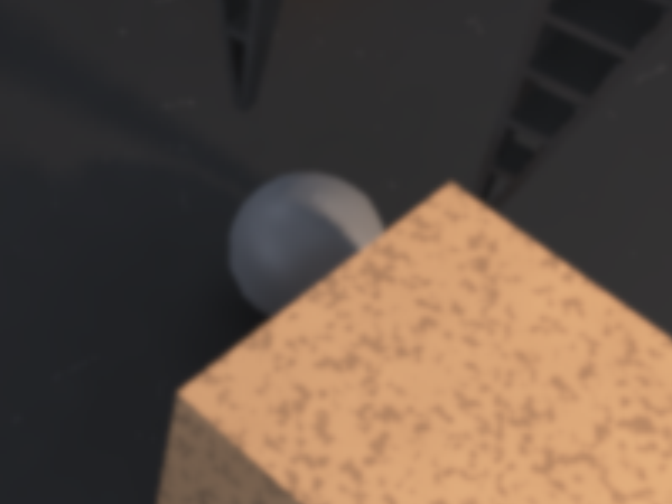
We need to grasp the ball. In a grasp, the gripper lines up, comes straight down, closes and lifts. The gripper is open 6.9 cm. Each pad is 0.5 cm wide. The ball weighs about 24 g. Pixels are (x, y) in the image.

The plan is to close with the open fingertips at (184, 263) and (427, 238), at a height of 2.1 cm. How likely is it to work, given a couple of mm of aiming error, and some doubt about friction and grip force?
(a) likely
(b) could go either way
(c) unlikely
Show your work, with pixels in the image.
Way in: clear.
The fingers overlap it by 2.1 cm from their tips.
Width at the pads: 4.1 cm
Once gripped, the pads press on it head-on.
Weight: about 24 g
Center of mass: (306, 249), 0.1 cm horizontally from the middle of where it's gripped
The pads can hold that.
Answer: a
